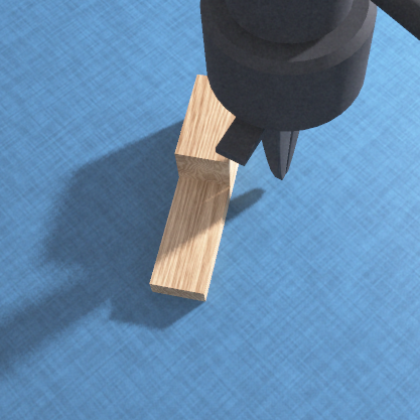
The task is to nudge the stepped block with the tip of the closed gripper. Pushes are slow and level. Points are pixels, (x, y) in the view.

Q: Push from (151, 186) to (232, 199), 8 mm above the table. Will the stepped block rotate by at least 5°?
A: Yes.
